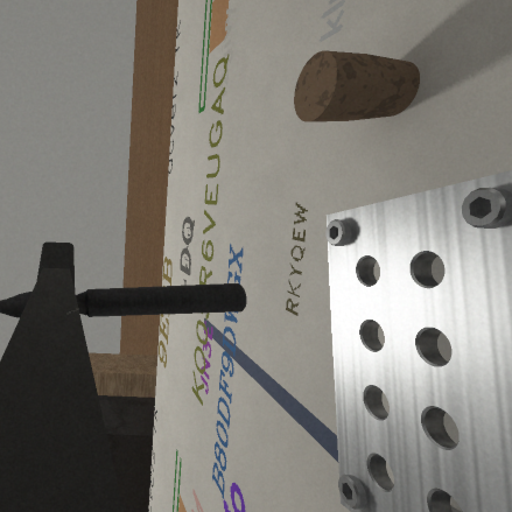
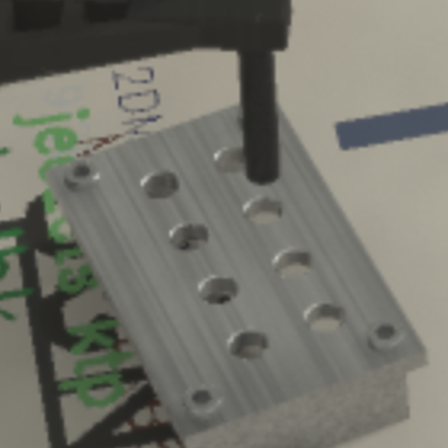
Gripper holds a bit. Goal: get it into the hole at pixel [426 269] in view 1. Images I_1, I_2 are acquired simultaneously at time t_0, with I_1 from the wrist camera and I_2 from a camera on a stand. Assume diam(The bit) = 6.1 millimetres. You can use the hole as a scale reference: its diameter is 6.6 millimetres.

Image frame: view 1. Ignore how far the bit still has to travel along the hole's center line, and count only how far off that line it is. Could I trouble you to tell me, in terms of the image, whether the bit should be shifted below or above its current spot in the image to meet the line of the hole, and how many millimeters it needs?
Above, 7 mm
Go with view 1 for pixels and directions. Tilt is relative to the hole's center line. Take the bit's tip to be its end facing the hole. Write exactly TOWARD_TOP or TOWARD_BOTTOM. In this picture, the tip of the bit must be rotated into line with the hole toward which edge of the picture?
TOWARD_BOTTOM
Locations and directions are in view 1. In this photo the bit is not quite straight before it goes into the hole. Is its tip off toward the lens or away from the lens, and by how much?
Toward the lens, 4.1°
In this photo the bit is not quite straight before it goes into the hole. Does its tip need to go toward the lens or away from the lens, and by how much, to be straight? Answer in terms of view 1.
Away from the lens, 4.1°
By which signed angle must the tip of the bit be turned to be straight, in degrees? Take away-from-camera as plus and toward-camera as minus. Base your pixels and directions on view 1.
+4.1°
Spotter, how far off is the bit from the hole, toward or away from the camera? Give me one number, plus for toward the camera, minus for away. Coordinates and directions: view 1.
-8 mm
